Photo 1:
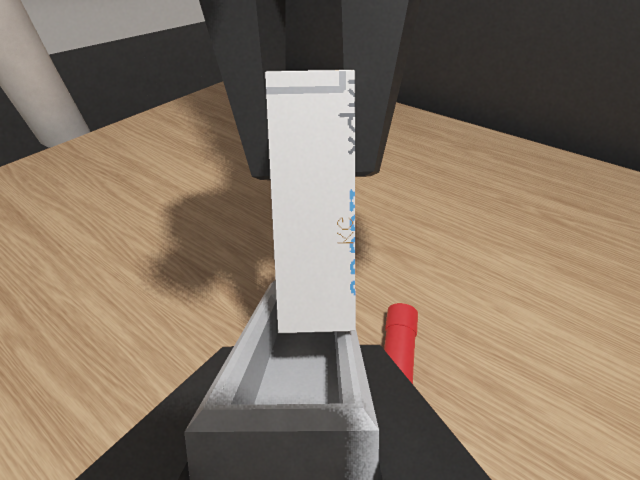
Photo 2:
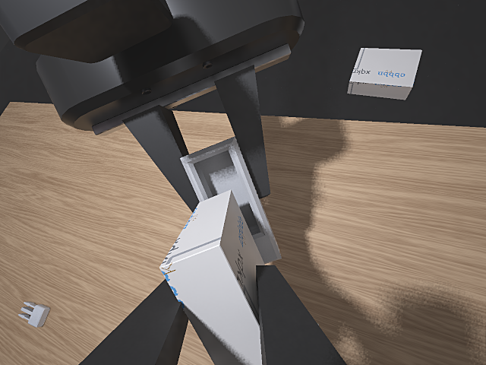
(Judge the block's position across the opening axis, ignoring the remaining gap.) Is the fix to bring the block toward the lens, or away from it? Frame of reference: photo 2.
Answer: Toward the lens, 19.7 mm.
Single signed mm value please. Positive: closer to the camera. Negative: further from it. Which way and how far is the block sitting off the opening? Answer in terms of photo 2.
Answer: -19.7
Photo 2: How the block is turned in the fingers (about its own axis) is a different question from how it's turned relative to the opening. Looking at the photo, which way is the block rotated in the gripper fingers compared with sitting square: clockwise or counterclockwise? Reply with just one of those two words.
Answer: counterclockwise
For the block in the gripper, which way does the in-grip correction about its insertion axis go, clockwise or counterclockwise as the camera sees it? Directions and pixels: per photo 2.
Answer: clockwise
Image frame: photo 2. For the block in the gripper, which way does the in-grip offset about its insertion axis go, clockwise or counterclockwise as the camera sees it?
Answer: counterclockwise
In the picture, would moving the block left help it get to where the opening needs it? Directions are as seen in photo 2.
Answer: Yes
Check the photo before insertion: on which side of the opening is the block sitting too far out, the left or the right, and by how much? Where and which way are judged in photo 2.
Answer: The right, 6.0 mm
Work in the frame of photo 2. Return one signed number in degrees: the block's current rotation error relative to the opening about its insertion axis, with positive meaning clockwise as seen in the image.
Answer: -2
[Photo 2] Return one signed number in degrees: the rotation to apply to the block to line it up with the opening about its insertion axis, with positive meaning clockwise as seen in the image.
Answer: 2
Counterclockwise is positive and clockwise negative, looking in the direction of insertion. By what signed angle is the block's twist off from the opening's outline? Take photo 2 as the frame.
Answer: +2°
